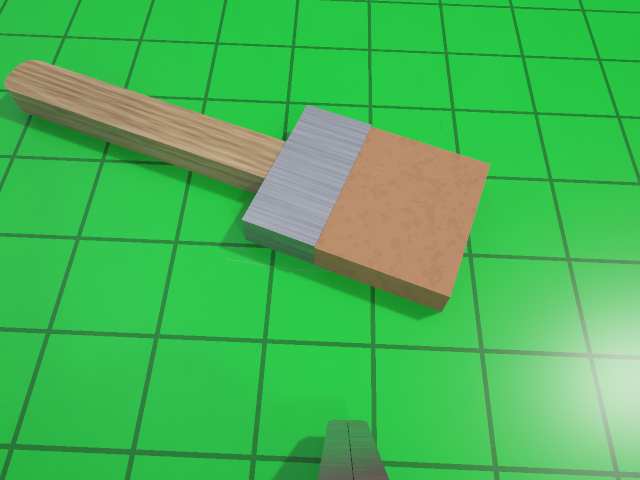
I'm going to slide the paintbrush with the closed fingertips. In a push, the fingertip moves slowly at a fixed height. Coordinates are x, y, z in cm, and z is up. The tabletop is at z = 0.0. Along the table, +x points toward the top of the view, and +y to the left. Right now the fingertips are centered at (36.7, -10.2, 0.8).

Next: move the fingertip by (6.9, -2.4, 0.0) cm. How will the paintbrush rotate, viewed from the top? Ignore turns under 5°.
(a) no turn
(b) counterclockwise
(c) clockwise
b

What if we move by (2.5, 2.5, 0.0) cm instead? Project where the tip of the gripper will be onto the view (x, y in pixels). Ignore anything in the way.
(260, 339)

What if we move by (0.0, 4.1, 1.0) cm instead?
(192, 419)
